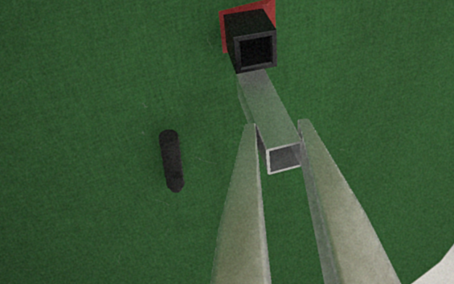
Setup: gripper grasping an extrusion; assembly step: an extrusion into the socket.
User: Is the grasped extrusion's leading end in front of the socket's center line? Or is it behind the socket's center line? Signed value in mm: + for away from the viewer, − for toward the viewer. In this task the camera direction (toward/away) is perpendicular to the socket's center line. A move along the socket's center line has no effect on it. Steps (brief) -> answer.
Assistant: Leading end at (251, 83), socket at (256, 52)
Gap along the axis ≈ 7.1 mm
Pushed straight in, it lands at (247, 75)
Its miss has a component of 17.4 px away from the viewer
Scale that way ≈ 1.58 px/mm
Offset = 17.4 / 1.58 = 11.0 mm
Answer: 11.0

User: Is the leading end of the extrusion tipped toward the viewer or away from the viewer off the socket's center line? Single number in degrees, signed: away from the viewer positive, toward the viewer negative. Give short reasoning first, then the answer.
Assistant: If it were straight, the extrusion would be seen about 40° from end-on
It's seen about 37° from end-on
Its back end leans 40 - 37 = 3° toward the viewer, so its leading end points away from the viewer
Answer: 3

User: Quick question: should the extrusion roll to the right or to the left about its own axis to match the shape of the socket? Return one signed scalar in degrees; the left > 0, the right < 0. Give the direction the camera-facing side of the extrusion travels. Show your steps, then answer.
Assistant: Across its leading end, its midline runs from (236, 86) to (265, 80)
Matched to the socket, that would run from (236, 86) to (265, 80)
So it's rolled about 0°
Answer: 0

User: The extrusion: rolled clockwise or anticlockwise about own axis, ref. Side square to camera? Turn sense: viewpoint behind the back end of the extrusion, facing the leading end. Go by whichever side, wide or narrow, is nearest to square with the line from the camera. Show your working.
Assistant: Across its leading end, its midline runs from (236, 86) to (265, 80)
Square to the camera, that would run from (237, 89) to (265, 77)
So it's rolled about 15° clockwise
Answer: Clockwise

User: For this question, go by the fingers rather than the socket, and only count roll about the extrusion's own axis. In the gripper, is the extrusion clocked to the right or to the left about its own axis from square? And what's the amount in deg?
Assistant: 0°
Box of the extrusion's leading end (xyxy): [235, 68, 266, 98]
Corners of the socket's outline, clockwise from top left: (240, 42), (270, 36), (271, 62), (242, 68)
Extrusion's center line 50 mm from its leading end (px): (282, 152)
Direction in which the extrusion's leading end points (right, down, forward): [-0.32, -0.55, 0.77]
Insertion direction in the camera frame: [-0.32, -0.59, 0.75]
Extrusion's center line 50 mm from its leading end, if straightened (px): (282, 156)
